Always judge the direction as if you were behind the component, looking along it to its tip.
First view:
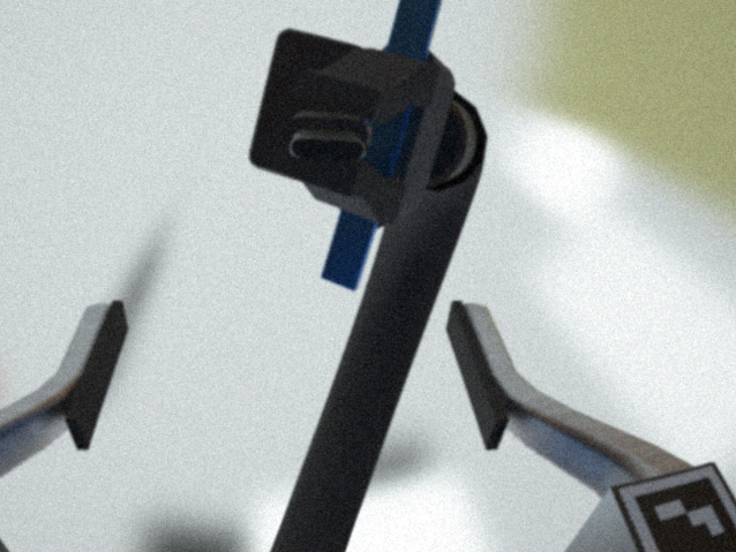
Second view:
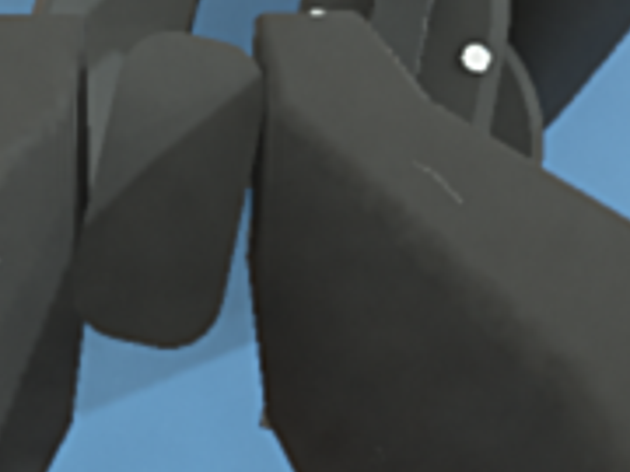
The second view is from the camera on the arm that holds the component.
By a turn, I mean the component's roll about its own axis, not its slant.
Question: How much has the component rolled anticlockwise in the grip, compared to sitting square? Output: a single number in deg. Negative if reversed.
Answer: -12.9
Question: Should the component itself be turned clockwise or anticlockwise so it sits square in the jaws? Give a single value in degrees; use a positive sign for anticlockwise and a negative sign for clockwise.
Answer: 12.9
